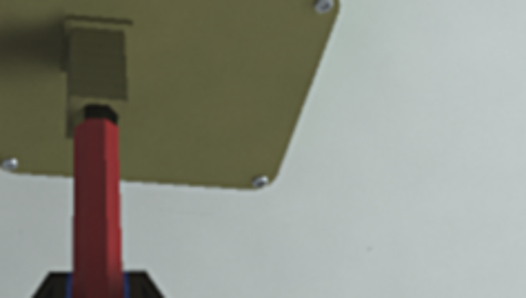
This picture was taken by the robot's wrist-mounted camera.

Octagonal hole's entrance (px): [96, 120]
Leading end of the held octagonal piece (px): [96, 133]
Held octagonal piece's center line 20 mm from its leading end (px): [96, 198]
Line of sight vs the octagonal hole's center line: 43°
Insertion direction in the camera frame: [0.00, -0.68, 0.73]
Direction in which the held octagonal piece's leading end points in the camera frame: [0.00, -0.75, 0.66]
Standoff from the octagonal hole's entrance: 5 mm
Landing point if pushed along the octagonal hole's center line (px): [96, 119]
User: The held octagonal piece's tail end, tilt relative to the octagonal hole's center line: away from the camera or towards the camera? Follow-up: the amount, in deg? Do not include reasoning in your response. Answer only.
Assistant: 6° away
